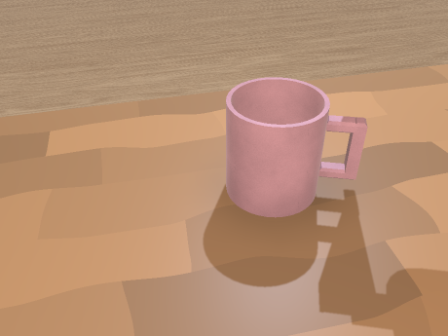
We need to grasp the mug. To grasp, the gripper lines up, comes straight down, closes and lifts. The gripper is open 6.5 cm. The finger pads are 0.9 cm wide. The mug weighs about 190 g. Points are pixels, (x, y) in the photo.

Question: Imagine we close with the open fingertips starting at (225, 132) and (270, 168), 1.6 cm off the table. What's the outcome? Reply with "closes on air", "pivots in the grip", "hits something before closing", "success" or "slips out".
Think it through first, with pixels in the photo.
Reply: Way in: clear.
The fingers overlap it by 6.6 cm from their tips.
Width at the pads: 0.3 cm
Once gripped, the pads press on it head-on.
Weight: about 190 g
Center of mass: (281, 153), 3.9 cm horizontally from the middle of where it's gripped
The pads can hold that.
Answer: success
